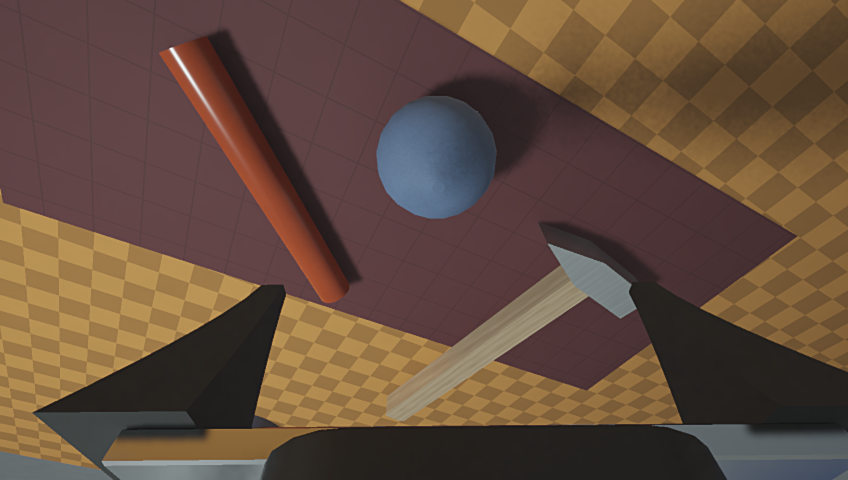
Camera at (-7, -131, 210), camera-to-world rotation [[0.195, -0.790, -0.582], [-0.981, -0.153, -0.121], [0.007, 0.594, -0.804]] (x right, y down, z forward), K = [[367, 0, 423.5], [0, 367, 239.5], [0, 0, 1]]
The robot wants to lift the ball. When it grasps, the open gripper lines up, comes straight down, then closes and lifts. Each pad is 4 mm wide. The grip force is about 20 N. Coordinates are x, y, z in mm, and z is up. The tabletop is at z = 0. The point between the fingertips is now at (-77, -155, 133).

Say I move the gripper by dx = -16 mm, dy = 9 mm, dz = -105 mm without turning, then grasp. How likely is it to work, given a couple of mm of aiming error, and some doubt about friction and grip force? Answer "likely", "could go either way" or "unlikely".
likely

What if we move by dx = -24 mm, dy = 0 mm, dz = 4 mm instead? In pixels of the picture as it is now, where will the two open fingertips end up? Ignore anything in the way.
(283, 352) and (596, 349)

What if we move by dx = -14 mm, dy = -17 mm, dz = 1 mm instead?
(341, 331) and (658, 328)

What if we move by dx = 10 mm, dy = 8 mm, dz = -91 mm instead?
(323, 135) and (535, 134)

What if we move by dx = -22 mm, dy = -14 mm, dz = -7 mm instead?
(334, 324) and (624, 322)
